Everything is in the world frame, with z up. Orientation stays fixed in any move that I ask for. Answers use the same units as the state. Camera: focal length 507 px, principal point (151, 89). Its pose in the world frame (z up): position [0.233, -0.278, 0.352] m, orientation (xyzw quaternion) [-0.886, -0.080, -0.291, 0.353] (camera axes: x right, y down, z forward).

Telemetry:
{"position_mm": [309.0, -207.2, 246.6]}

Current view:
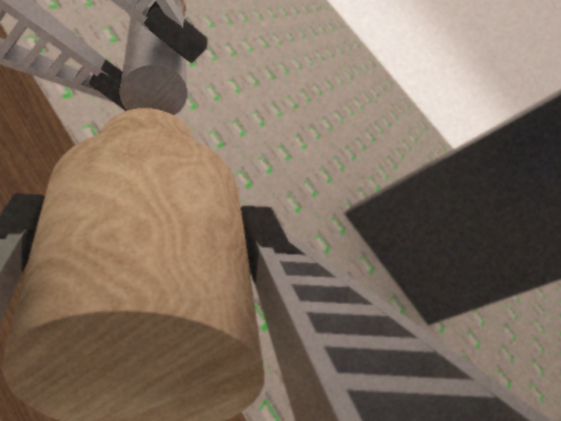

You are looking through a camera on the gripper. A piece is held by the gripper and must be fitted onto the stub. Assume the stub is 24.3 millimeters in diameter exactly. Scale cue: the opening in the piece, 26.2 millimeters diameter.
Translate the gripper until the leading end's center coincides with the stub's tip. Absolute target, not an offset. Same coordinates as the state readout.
[312.6, -184.4, 248.5]
